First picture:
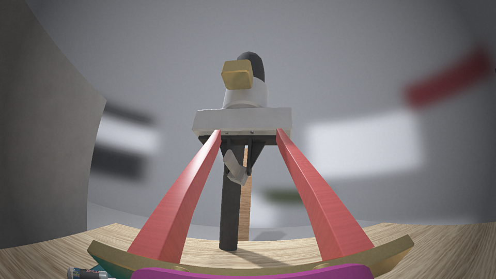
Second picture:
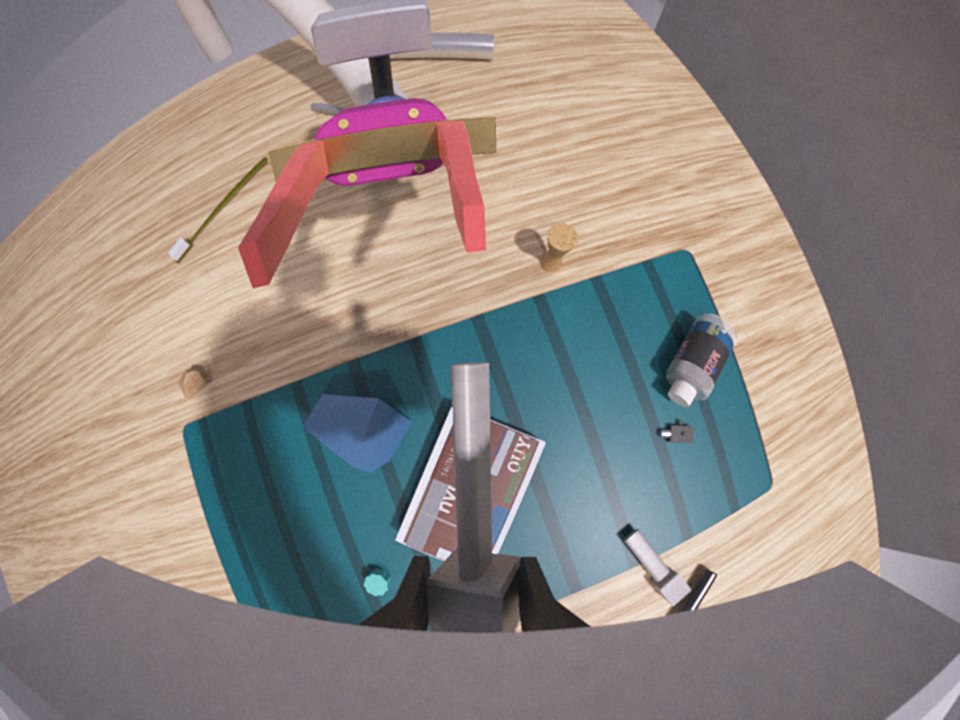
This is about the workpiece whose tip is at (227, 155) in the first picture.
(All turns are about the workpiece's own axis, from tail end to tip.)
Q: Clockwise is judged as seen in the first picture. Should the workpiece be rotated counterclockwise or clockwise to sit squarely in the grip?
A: counterclockwise

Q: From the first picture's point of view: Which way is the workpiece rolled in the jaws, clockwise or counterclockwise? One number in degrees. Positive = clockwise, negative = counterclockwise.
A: 20

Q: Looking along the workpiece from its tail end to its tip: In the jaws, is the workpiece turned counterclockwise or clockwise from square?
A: counterclockwise
